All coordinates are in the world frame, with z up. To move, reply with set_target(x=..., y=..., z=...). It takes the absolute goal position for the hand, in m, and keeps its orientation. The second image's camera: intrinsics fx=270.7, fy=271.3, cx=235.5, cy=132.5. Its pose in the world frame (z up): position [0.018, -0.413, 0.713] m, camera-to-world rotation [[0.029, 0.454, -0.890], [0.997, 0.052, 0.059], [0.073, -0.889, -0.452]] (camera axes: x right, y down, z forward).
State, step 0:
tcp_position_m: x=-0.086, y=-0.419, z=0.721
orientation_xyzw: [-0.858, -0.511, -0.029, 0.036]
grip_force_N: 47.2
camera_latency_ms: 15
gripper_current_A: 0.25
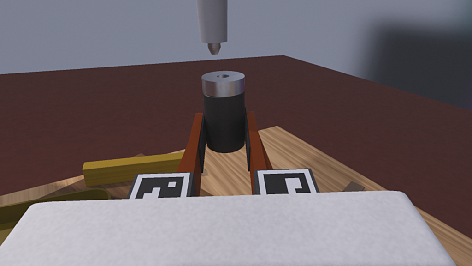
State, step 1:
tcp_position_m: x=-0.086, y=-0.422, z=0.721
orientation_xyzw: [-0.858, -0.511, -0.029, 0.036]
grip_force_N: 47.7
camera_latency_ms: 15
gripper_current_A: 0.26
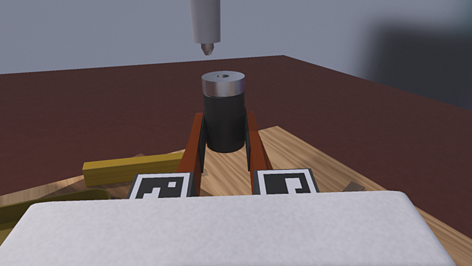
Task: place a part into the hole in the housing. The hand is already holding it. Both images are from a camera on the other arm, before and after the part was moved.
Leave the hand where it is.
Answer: set_target(x=-0.086, y=-0.422, z=0.721)
